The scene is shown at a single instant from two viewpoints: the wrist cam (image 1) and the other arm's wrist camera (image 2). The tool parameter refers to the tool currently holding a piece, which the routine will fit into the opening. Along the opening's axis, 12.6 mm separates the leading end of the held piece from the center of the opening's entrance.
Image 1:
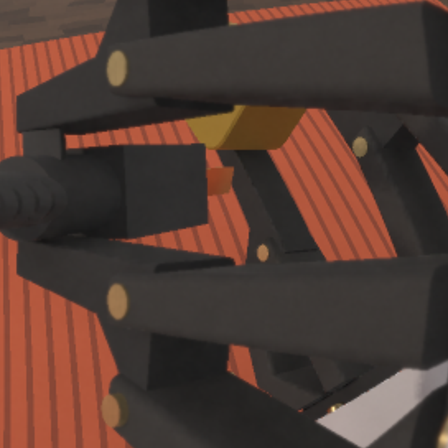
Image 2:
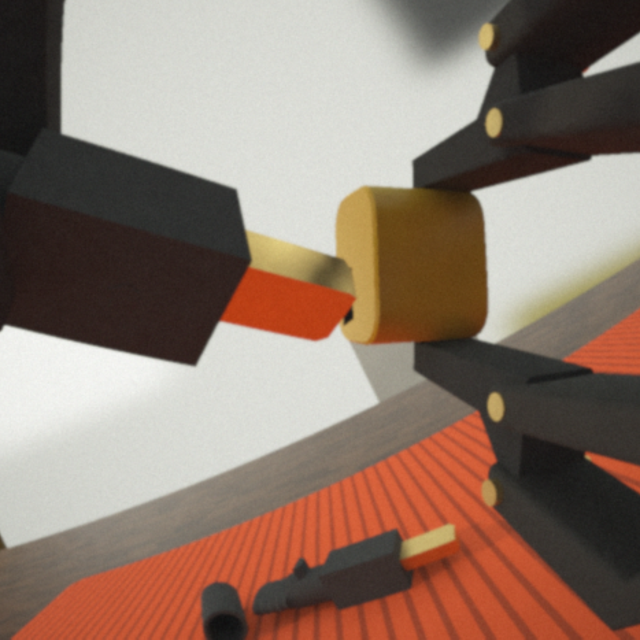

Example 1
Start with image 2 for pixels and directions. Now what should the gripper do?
Swing the piece's tail end 13° down in the image and 14° farther from the camera, pivoting on its tip. Turn it 43° counterclockwise, as seen from its tail end. Move the piece 2.5 mm up in the image and 31.6 mm farther from the camera. Then slide it straight in.
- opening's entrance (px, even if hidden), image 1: (199, 92)
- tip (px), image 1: (214, 180)
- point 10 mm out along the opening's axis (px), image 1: (172, 91)
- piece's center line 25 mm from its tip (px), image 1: (159, 185)
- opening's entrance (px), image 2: (347, 294)
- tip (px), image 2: (337, 307)
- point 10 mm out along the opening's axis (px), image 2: (305, 294)
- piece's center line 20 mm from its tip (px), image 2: (222, 278)
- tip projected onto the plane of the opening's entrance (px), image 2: (408, 305)
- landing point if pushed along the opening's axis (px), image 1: (248, 178)
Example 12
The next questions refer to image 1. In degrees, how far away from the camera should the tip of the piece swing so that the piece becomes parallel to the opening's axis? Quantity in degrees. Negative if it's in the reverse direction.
-20
